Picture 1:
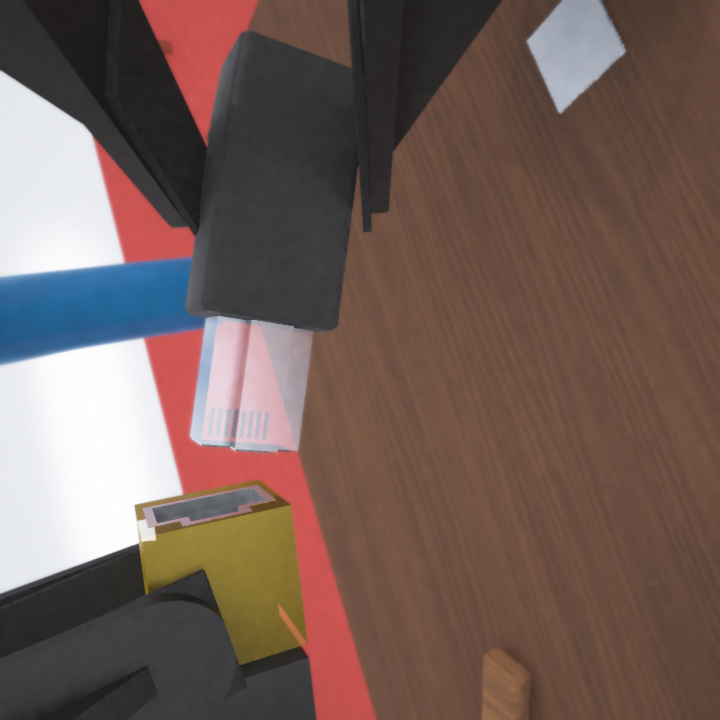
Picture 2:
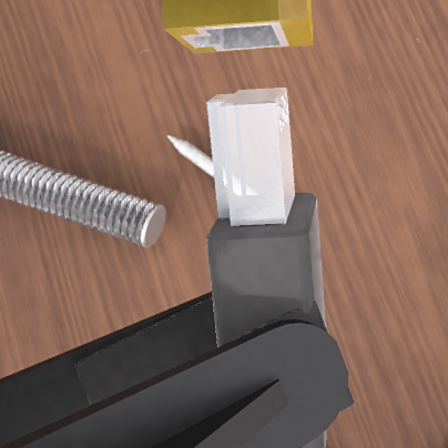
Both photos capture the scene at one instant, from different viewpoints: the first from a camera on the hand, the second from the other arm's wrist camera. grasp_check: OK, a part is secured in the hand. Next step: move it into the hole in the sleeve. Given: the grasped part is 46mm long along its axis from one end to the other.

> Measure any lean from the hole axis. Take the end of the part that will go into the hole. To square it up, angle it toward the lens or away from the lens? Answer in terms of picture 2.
Away from the lens

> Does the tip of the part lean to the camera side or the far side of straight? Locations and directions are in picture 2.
It leans to the camera side, by 14°.

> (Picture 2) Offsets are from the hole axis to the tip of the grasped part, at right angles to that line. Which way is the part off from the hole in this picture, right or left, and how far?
Right, 0.7 mm

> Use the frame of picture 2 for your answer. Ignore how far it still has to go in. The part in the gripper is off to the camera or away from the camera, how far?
Away from the camera, 4.9 mm.

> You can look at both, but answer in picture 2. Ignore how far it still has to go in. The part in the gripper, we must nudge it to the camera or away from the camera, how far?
To the camera, 4.9 mm.

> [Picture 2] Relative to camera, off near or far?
Far
